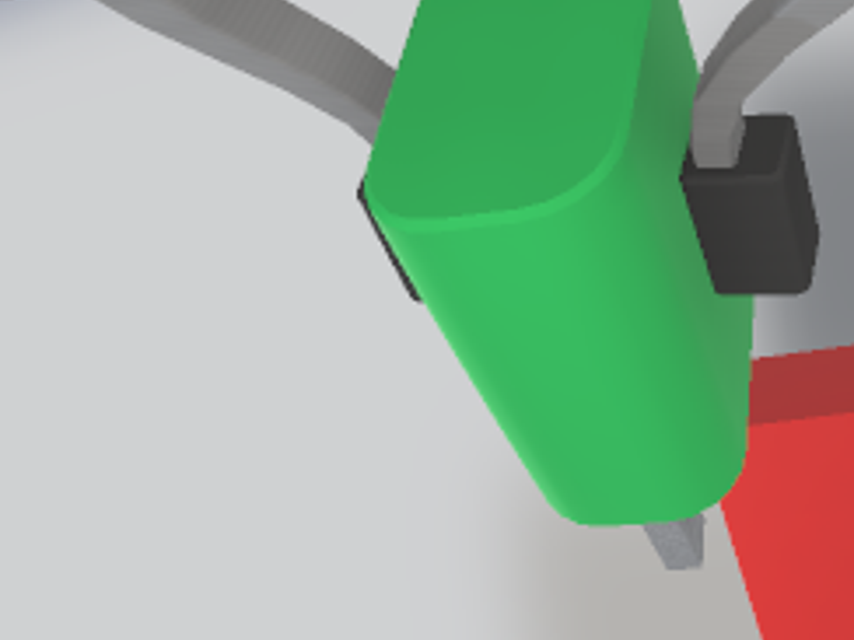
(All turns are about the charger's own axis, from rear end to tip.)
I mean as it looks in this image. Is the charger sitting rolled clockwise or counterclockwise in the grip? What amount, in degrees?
6 degrees counterclockwise
